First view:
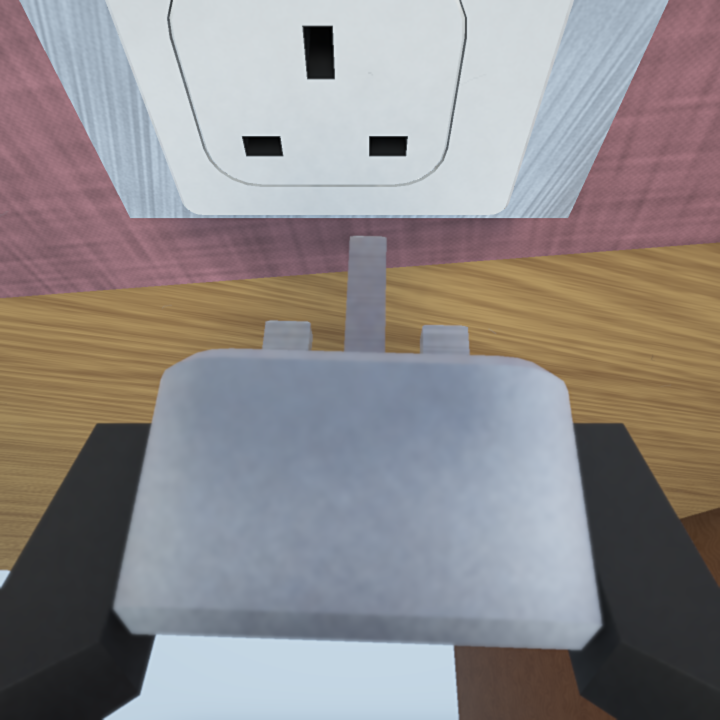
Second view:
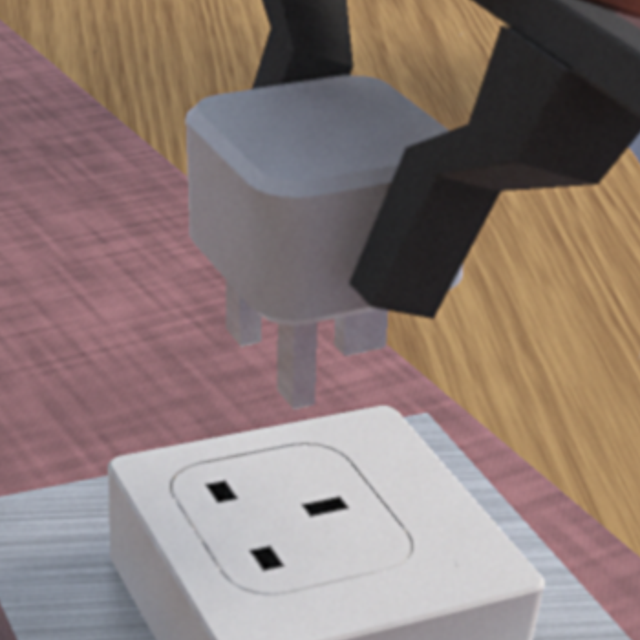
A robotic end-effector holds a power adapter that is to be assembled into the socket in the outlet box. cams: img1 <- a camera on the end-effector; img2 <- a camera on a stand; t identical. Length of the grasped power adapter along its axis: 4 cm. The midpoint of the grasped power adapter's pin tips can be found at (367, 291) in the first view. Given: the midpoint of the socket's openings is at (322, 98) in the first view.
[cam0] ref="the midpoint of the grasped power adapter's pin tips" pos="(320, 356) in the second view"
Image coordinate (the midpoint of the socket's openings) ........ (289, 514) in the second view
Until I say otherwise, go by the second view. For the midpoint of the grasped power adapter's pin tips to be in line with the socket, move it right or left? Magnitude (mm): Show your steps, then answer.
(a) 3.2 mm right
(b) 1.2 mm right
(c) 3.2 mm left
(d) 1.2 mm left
Leading end at (320, 356), socket at (289, 514)
Gap along the axis ≈ 38.1 mm
Pushed straight in, it lands at (305, 535)
Its miss has a component of 17.1 px right
Scale that way ≈ 5.3 px/mm
Offset = 17.1 / 5.3 = 3.2 mm
Answer: c
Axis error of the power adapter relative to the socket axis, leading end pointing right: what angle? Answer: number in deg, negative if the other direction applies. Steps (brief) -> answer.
Leading end at (320, 356)
30 mm back along its center line: (325, 188)
If it were straight, that would be at (334, 189)
The difference has a component of 9.3 px left
At about 6.36 px/mm, that's 9.3 / 6.36 = 1.5 mm
Its back end leans asin(1.5 / 30) = 3° that way, so its leading end points right
Answer: 3
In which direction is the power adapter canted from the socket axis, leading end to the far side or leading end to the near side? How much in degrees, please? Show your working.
If it were straight, the power adapter would be seen about 60° from end-on
It's seen about 60° from end-on
Its back end leans 60 - 60 = 0°
Answer: 0°
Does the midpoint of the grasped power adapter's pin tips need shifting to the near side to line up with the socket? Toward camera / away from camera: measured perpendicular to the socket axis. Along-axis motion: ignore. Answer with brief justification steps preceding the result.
The second view: leading end at (320, 356), socket at (289, 514)
The first view: leading end at (367, 291), socket at (322, 98)
Let g be the gap along the axis, d the offset away from the second view's camera, and s the offset to the right in the second view
s ≈ 3.2 mm
In the second view it looks 27.0 mm out along the axis: 0.81 g + 0.59 d = 27.0
In the first view it looks 6.9 mm across the axis (right is positive): -0.93 d + 0.36 s = 6.9
Solving: g = 37.8 mm, d = -6.2 mm
Answer: no
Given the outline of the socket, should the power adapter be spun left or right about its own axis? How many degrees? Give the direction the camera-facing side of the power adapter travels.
0°
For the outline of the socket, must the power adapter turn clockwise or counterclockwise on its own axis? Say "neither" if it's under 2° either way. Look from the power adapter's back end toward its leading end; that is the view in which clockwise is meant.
neither
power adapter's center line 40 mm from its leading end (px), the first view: (356, 639)
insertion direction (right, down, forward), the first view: [0.00, -0.88, 0.48]
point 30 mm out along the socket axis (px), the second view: (300, 377)
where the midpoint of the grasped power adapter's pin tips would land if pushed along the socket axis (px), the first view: (365, 98)
